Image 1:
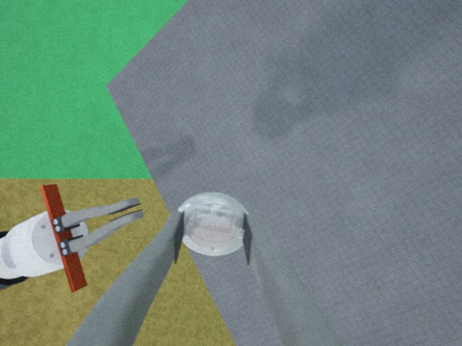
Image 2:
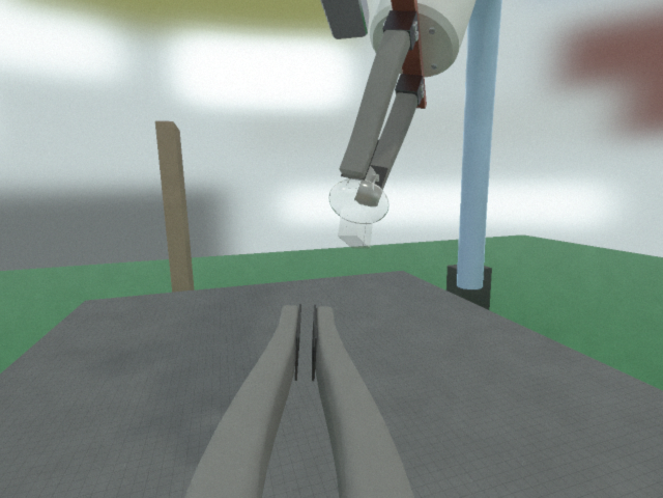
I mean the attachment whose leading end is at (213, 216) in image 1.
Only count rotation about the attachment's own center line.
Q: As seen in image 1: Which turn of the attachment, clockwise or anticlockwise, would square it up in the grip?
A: Anticlockwise
